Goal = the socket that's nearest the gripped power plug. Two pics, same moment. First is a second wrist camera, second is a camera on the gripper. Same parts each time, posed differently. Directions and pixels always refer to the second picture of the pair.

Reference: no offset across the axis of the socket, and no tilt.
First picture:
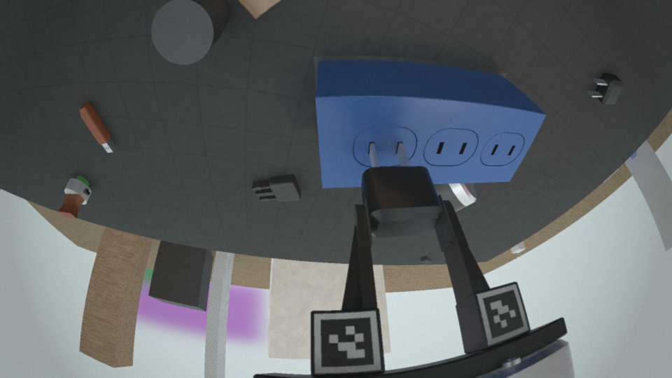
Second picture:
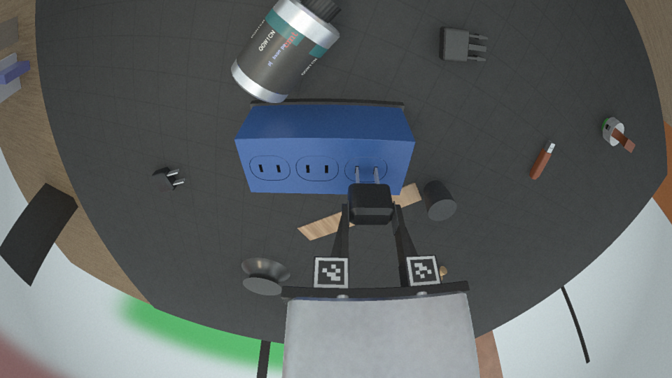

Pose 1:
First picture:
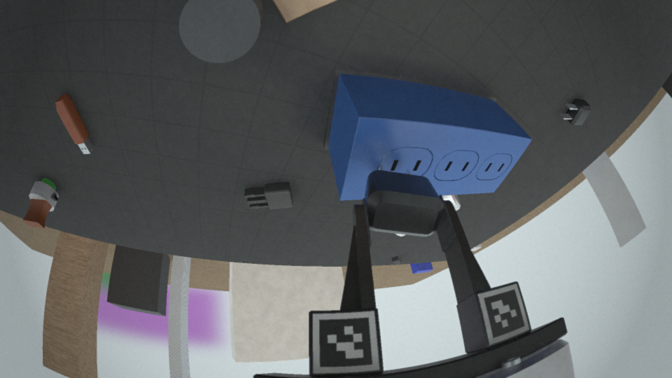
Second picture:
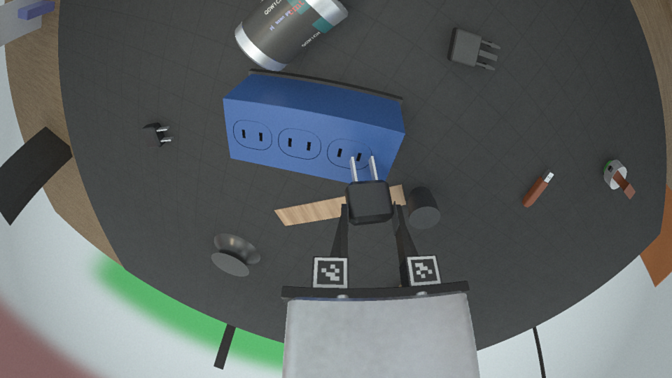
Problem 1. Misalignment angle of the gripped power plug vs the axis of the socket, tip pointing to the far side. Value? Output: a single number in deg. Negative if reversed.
-26

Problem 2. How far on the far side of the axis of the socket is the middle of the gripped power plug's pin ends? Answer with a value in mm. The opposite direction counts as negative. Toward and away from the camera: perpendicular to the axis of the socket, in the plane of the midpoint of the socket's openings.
-1.1

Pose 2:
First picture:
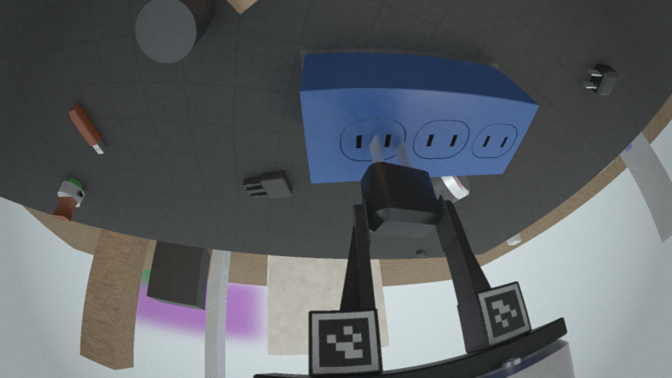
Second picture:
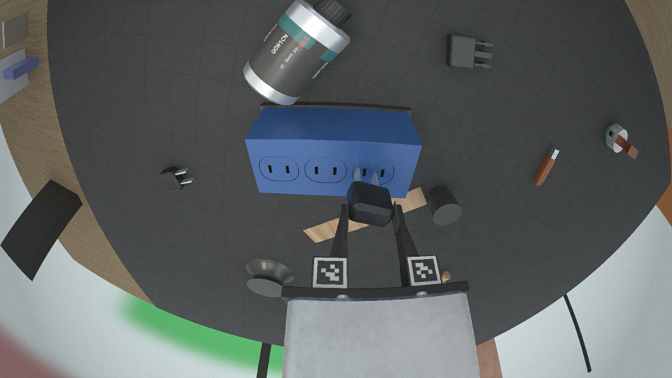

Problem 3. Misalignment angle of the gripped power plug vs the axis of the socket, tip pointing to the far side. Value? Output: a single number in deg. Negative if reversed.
4

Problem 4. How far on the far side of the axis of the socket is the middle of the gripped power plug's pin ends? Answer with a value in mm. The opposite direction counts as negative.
-1.1

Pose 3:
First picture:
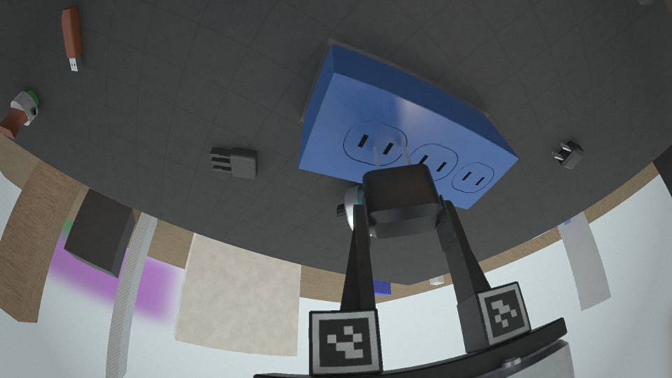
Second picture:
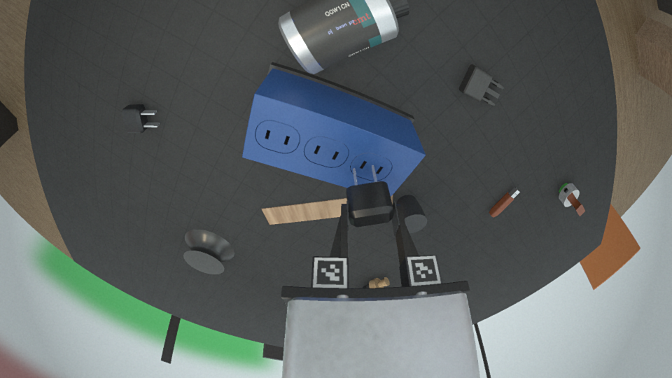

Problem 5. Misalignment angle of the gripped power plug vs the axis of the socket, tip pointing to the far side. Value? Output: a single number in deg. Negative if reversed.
-2

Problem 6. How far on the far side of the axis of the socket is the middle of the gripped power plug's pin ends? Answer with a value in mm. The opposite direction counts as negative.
-1.5

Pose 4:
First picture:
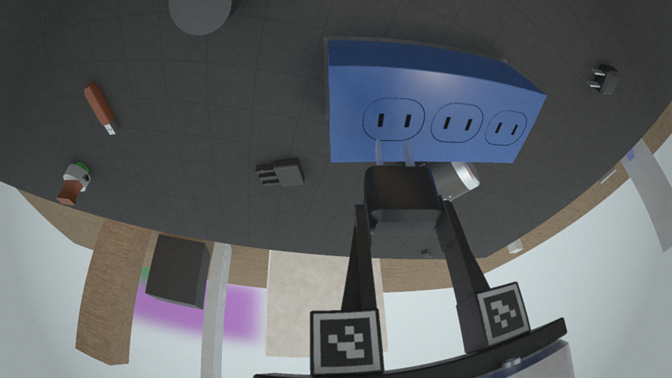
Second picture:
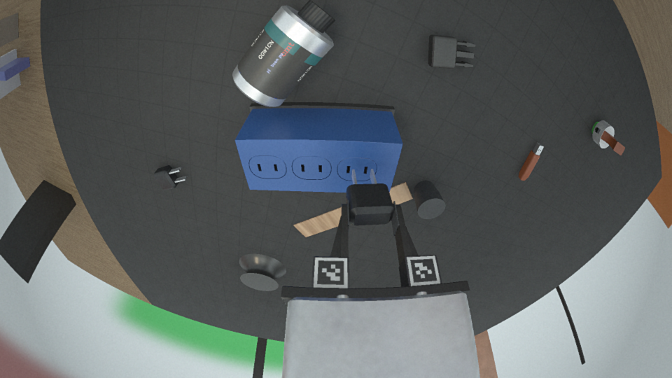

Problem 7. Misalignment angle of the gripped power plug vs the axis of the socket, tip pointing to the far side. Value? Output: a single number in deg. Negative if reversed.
3

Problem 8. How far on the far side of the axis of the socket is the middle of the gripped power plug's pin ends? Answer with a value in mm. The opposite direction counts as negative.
-6.0
